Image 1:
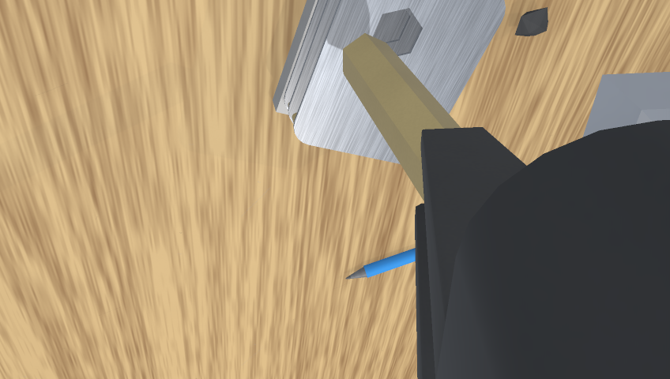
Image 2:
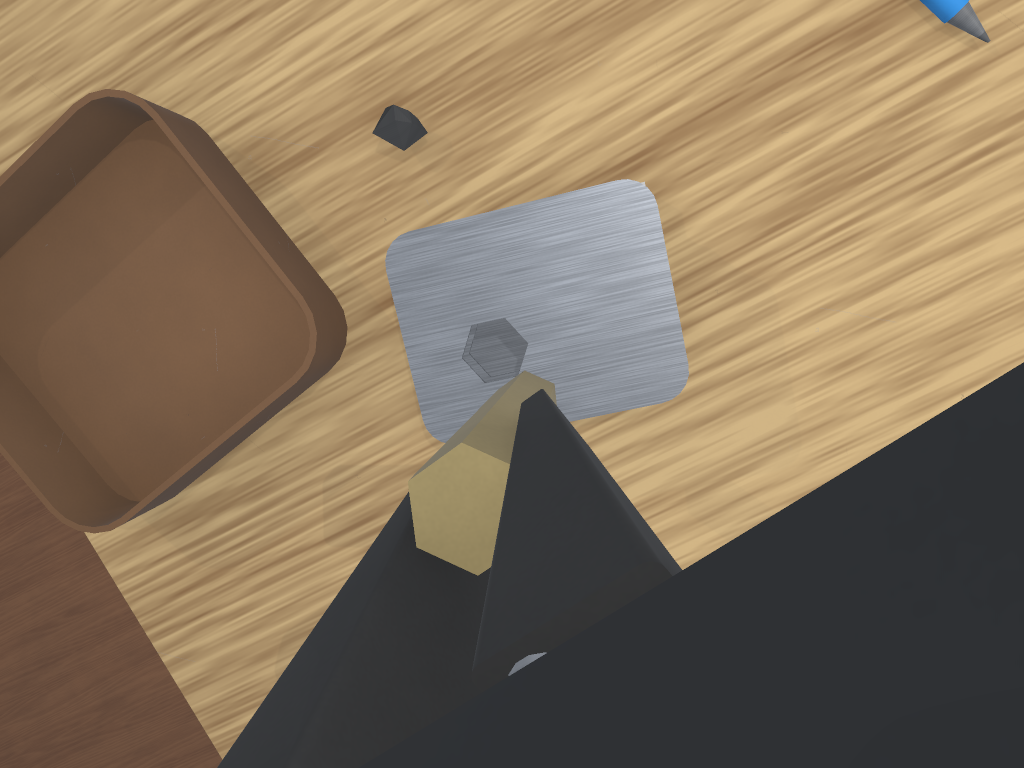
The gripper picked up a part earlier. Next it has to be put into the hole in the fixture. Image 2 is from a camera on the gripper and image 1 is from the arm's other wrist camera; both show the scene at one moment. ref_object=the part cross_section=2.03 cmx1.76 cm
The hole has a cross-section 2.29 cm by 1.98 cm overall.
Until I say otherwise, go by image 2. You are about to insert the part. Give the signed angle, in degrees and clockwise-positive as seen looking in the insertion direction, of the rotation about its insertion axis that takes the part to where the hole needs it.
+24°

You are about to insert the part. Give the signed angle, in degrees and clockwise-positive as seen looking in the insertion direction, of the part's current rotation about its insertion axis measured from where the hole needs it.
-24°

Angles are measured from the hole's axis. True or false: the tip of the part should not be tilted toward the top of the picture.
False

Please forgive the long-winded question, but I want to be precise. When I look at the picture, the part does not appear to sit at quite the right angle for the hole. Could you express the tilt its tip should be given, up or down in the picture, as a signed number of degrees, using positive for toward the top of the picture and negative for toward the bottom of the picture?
+2°

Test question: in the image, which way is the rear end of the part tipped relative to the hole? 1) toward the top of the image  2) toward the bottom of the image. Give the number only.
1

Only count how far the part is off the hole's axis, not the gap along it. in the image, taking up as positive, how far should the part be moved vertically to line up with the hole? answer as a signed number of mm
+14.5 mm

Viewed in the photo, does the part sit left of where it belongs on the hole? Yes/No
No
